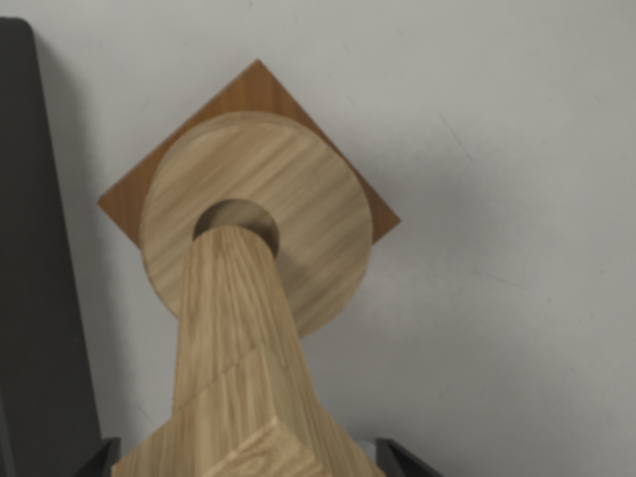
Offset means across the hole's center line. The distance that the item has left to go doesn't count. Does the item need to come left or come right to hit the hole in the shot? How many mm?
Right, 3.7 mm
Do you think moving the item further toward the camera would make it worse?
No
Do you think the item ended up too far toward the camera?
No
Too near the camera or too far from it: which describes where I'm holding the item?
Too far from it.
